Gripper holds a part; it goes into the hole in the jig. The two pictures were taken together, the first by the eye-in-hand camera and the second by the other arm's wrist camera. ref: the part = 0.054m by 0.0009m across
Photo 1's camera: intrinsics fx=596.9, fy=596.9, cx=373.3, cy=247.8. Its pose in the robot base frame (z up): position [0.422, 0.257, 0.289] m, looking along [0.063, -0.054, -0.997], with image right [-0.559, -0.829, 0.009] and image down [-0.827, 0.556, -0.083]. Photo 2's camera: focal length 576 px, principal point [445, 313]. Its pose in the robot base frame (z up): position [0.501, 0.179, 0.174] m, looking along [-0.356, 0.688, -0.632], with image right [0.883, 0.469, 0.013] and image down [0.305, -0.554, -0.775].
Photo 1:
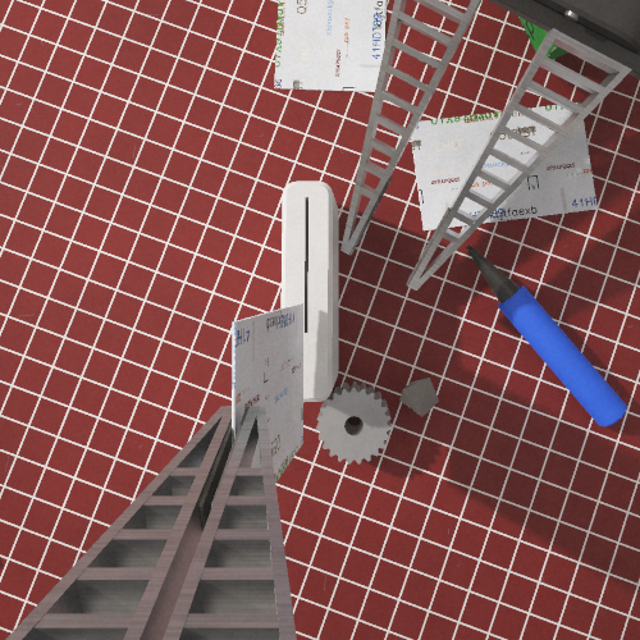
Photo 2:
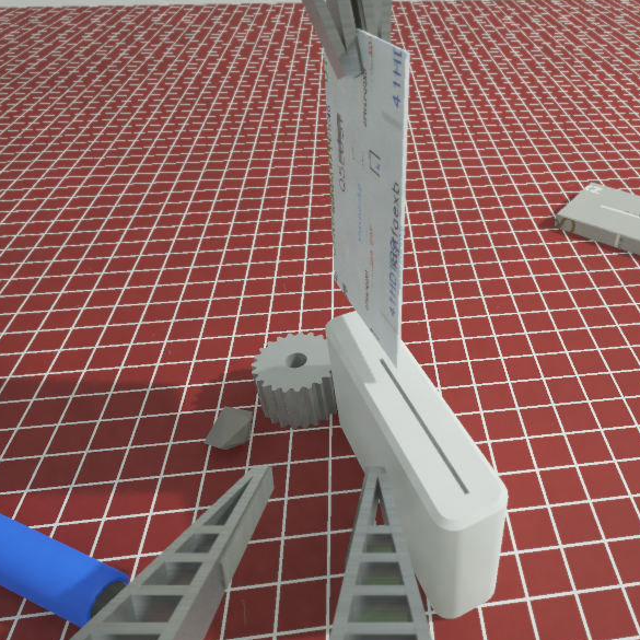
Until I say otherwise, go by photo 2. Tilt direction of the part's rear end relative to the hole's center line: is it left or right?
right

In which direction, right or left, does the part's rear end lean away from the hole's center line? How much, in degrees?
4° right

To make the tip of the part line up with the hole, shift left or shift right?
right

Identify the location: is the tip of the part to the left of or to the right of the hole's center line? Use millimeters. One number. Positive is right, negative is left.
-14.5

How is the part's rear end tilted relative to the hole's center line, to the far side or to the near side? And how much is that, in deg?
4° to the far side

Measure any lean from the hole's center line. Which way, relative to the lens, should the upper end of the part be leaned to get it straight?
Toward the lens

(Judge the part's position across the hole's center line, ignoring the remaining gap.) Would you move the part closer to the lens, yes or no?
Yes

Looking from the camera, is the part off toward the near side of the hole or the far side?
Far side

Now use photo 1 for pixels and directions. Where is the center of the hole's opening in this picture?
[306, 264]

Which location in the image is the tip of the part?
[302, 372]

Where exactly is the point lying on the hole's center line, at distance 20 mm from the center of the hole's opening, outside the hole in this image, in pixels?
[300, 261]

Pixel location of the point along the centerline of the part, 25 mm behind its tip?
[288, 384]

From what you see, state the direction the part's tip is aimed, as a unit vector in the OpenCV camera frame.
[0.08, 0.04, 1.00]

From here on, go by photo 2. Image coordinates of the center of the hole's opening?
[418, 418]

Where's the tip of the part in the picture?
[363, 320]

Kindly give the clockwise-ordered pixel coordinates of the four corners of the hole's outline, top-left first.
[379, 361], [383, 359], [467, 489], [463, 491]

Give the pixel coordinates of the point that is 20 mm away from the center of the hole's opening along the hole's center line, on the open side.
[417, 367]

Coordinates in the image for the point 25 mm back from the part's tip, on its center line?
[362, 252]

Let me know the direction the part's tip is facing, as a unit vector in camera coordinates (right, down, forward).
[-0.07, 0.82, 0.57]

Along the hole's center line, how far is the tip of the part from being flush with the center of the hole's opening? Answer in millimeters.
3.9 mm

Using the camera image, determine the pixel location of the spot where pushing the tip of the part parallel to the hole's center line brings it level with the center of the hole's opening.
[364, 329]

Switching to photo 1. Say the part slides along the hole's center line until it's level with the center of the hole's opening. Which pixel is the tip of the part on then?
[303, 371]
